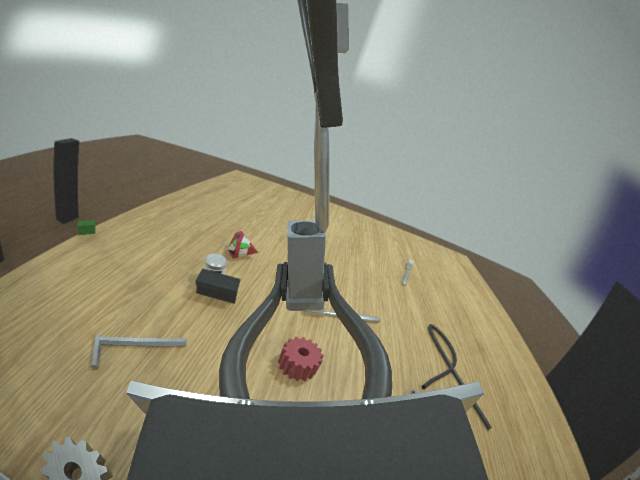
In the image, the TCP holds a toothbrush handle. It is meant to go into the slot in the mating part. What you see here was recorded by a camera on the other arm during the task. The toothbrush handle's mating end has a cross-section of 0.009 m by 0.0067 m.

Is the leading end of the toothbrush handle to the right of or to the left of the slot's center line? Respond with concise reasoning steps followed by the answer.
Leading end at (322, 230), slot at (305, 228)
Gap along the axis ≈ 0.3 mm
Pushed straight in, it lands at (322, 230)
Its miss has a component of 16.6 px to the right
Scale that way ≈ 2.04 px/mm
Offset = 16.6 / 2.04 = 8.1 mm
=> Right
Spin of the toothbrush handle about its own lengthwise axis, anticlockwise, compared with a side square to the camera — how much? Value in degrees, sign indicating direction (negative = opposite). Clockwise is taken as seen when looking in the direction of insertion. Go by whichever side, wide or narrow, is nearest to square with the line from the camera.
4
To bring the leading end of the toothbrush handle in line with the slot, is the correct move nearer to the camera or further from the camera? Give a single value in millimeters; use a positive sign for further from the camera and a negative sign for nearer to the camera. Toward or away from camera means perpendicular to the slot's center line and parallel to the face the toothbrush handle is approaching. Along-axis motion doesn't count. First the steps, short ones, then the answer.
Leading end at (322, 230), slot at (305, 228)
Gap along the axis ≈ 0.3 mm
Pushed straight in, it lands at (322, 230)
Its miss has a component of 2.1 px nearer to the camera
Scale that way ≈ 0.84 px/mm
Offset = 2.1 / 0.84 = 2.5 mm
=> 2.5
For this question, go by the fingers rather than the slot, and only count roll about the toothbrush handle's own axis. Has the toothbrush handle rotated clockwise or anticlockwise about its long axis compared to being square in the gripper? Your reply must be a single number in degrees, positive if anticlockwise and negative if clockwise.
-2
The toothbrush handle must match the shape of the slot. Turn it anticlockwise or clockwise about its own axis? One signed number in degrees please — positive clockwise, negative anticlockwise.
-2
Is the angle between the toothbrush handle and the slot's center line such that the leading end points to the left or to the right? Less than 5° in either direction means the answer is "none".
none
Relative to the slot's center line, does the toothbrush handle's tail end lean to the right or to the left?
Left
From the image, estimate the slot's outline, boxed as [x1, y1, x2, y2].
[290, 221, 320, 235]
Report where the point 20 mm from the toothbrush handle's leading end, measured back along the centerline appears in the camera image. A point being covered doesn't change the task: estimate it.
(322, 191)
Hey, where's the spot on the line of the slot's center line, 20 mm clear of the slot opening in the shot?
(306, 189)
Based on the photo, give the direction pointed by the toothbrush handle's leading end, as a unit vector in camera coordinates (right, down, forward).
[0.02, 0.88, 0.48]
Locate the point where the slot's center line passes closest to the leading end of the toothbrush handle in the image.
(305, 227)
